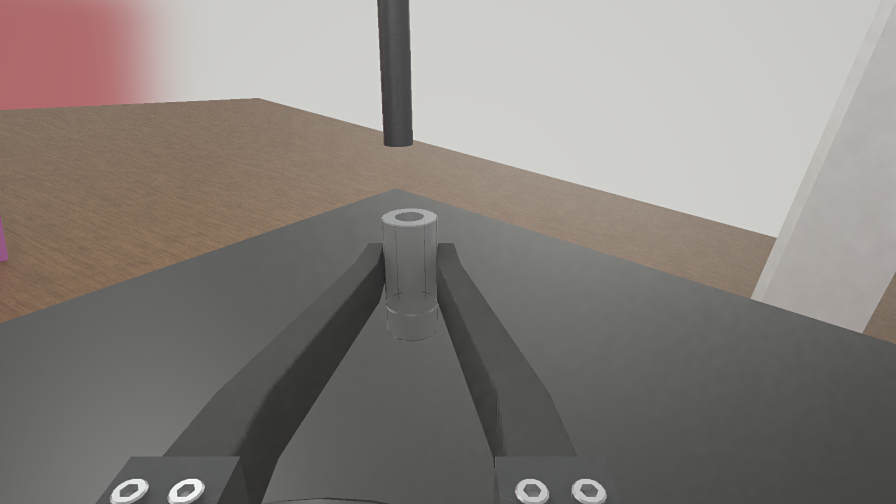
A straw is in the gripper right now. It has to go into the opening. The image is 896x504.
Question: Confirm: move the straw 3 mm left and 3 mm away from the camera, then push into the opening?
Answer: No. That move goes the wrong way. Move the straw 3 mm right and 3 mm away from the camera. Then slide it straight in.
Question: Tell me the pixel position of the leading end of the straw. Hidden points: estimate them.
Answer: [398, 144]
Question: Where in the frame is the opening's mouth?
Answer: [409, 216]
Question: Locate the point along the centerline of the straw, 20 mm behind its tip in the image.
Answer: [395, 74]
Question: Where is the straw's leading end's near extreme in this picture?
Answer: [398, 147]
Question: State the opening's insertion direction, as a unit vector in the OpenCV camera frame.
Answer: [0.00, 0.92, 0.38]
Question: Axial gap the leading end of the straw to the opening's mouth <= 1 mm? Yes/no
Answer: No
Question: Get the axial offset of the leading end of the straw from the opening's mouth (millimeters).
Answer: 24
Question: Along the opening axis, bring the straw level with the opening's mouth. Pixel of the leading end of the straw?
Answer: [401, 219]
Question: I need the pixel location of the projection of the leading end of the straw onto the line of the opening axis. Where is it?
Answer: [407, 142]
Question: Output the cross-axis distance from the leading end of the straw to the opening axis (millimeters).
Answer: 4
